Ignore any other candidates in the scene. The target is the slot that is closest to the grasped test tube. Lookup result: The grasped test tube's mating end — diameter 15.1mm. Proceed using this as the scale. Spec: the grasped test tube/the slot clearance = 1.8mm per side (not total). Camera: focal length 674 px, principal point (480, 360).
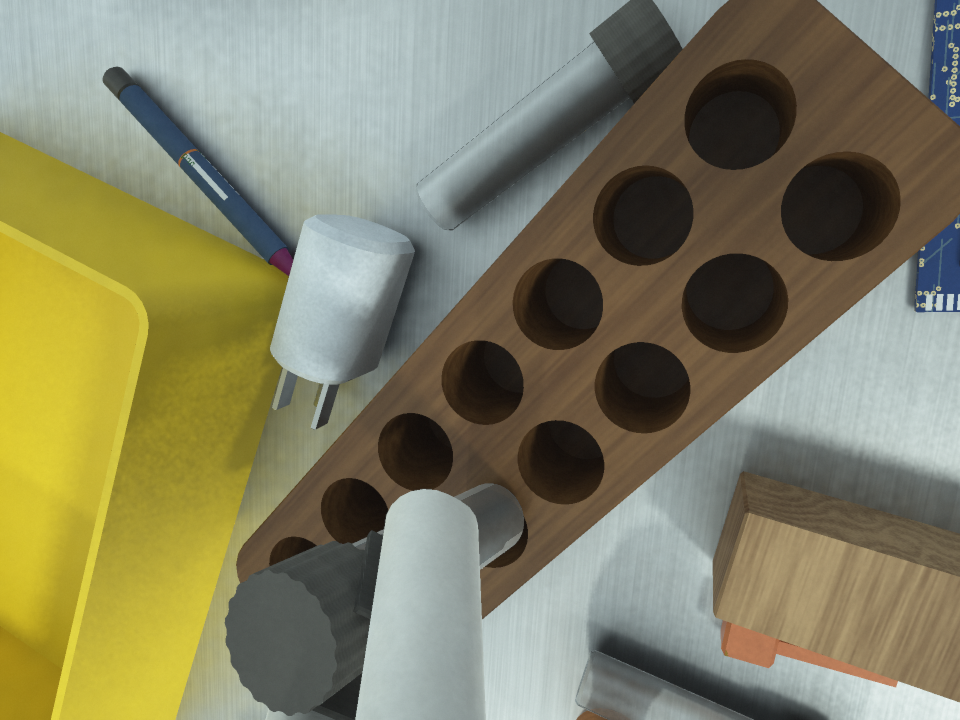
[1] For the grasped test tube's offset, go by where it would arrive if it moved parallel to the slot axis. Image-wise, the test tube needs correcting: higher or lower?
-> Lower

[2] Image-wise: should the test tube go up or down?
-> Down

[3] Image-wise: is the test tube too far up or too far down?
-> Too far up

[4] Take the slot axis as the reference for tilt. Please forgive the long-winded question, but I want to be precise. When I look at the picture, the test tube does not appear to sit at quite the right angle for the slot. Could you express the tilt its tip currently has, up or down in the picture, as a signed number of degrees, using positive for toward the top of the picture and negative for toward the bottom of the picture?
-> -8.5°

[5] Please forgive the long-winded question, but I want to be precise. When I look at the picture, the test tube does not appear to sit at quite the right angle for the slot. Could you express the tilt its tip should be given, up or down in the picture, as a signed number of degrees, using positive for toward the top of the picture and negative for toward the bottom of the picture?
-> +8.5°

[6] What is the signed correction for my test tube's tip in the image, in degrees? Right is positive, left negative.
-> -7.2°

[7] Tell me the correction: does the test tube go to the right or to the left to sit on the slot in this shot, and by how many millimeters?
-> To the left, 1.9 millimeters

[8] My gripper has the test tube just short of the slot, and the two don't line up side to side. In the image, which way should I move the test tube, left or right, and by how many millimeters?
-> Left, 1.9 mm

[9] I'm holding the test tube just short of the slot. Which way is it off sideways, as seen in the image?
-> Right.
